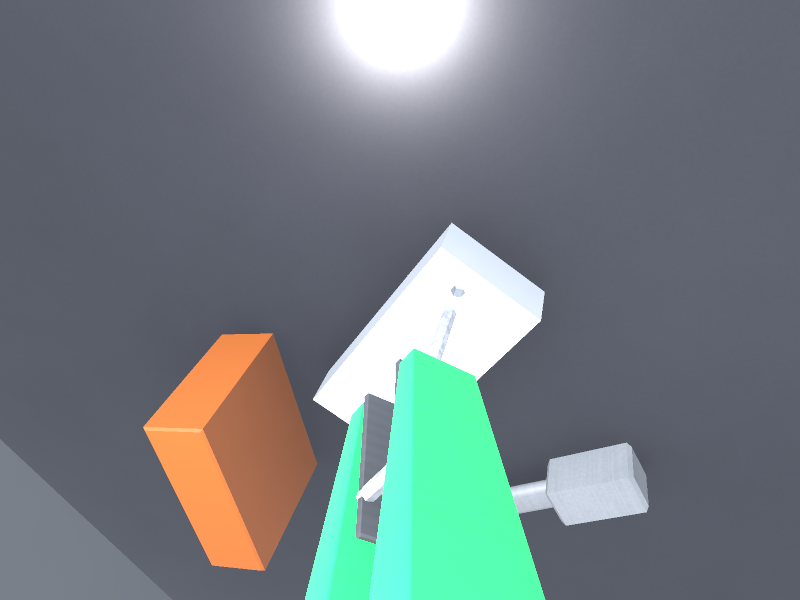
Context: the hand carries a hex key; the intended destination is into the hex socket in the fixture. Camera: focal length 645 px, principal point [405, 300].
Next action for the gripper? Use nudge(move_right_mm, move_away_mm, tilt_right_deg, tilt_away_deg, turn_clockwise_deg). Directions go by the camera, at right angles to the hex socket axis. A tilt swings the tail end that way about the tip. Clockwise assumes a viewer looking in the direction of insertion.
nudge(0.1, 0.1, 0, 0, 0)
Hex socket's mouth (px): [457, 291]
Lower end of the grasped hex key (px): [449, 312]
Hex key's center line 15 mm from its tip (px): [435, 352]
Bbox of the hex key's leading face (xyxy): [443, 306, 456, 317]
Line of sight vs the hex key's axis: 34 degrees
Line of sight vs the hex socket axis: 32 degrees
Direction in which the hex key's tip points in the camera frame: [0.24, -0.52, 0.82]
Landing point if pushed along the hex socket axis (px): [457, 291]
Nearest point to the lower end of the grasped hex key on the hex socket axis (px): [450, 312]
